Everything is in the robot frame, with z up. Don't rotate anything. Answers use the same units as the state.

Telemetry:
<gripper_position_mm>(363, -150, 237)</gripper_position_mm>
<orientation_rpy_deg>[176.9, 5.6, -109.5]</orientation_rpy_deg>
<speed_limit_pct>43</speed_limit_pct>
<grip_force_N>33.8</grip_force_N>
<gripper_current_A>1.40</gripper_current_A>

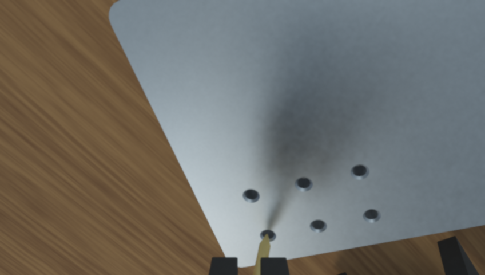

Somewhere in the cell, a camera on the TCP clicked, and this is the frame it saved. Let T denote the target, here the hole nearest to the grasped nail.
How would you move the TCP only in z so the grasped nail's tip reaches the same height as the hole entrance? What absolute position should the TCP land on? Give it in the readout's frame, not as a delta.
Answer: (363, -150, 237)
